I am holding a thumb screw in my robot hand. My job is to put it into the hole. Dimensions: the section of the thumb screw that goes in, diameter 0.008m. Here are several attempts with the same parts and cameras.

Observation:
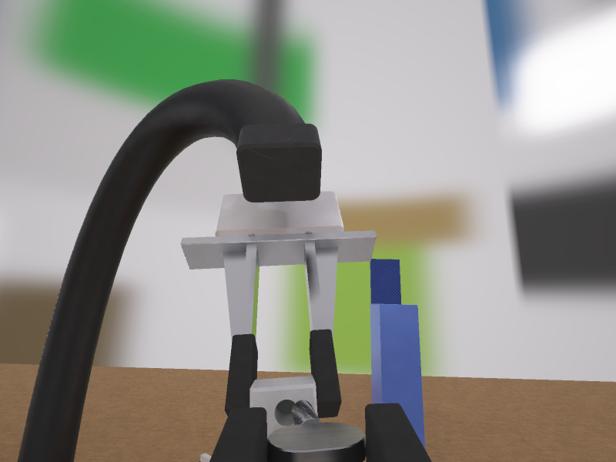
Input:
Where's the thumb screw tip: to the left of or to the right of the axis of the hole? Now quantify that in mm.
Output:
5.7 mm right
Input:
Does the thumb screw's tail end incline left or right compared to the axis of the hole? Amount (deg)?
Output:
5.5° right
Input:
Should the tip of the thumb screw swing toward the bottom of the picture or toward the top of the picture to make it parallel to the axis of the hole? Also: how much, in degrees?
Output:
1.4° down
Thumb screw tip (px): (302, 411)
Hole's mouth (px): (286, 412)
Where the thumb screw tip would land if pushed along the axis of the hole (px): (301, 409)
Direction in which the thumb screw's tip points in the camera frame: [-0.15, 0.25, 0.96]

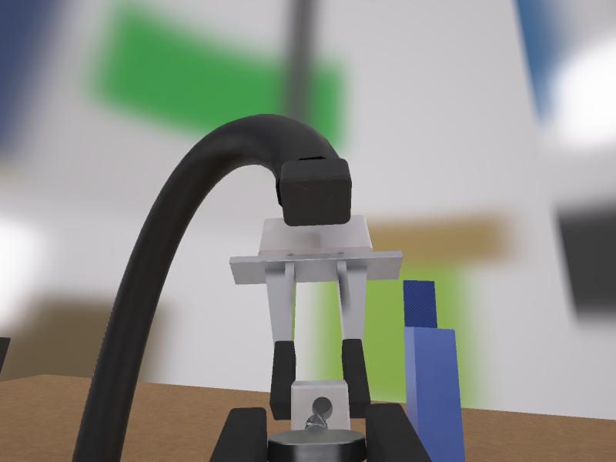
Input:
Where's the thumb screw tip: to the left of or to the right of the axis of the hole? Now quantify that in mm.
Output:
2.4 mm left
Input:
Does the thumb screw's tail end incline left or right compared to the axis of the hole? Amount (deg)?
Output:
0.9° right
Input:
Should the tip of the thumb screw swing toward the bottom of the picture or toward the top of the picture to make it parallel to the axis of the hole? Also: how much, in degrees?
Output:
3.9° up
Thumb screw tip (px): (316, 426)
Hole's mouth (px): (322, 408)
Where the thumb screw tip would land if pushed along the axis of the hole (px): (316, 413)
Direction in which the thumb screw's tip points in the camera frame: [0.02, 0.40, 0.91]

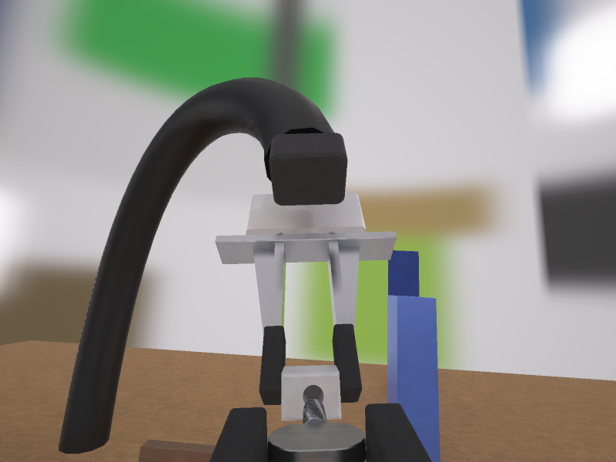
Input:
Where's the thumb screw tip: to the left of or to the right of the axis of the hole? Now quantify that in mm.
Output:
0.2 mm left
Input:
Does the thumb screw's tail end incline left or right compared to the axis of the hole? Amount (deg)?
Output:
0.2° right
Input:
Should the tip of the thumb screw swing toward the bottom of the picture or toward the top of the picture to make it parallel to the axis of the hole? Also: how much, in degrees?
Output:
0.0°
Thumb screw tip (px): (313, 409)
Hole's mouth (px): (313, 396)
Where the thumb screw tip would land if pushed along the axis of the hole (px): (312, 396)
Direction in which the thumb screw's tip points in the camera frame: [-0.01, 0.25, 0.97]

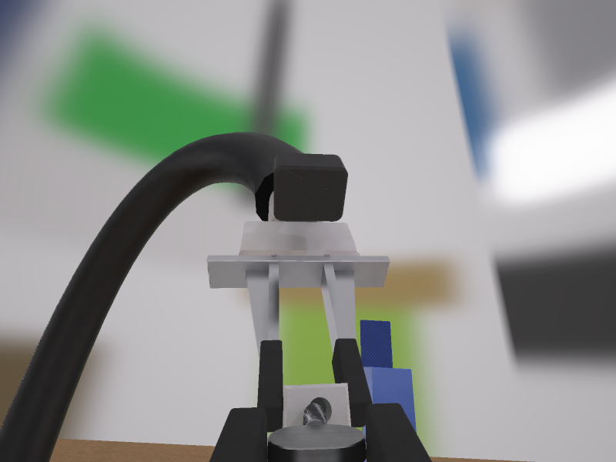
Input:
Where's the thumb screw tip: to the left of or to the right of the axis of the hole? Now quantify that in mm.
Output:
2.5 mm left
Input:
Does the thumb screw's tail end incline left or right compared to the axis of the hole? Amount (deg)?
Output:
5.6° left
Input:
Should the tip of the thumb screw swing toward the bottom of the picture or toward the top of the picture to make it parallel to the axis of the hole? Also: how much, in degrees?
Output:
10.2° down
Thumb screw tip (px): (314, 414)
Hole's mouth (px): (320, 410)
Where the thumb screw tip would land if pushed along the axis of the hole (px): (313, 414)
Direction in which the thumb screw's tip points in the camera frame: [0.00, 0.29, 0.96]

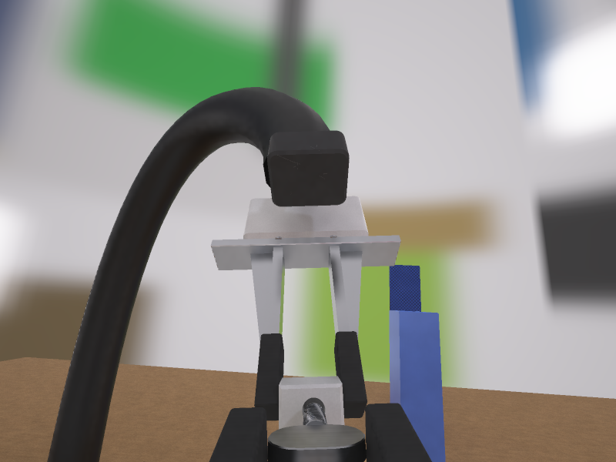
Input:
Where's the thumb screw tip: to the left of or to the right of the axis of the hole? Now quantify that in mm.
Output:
0.0 mm
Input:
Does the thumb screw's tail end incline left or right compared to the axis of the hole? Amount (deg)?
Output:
0.0°
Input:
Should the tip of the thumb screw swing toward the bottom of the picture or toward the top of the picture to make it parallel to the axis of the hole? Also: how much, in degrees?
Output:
0.0°
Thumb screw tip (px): (314, 414)
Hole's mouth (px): (313, 410)
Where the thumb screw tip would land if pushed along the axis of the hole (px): (313, 410)
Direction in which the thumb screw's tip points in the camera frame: [0.00, 0.29, 0.96]

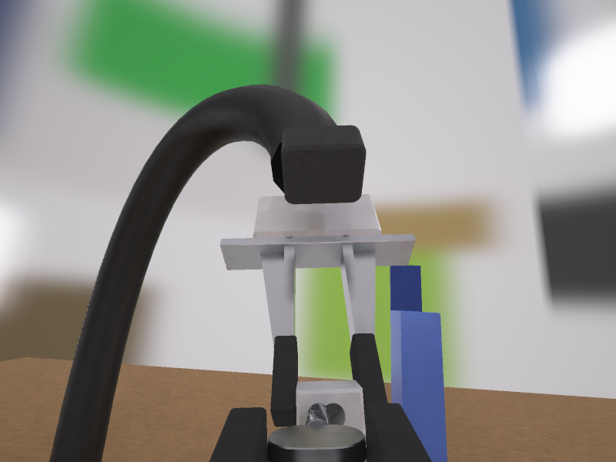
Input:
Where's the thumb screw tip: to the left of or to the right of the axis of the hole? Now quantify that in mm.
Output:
5.4 mm left
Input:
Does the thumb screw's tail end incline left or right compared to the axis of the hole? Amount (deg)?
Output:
3.2° left
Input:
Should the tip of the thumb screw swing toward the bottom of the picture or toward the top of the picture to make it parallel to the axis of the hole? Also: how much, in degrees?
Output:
0.1° down
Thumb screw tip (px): (318, 414)
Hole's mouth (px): (333, 416)
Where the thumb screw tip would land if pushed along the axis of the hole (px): (318, 414)
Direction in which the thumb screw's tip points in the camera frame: [0.05, 0.29, 0.96]
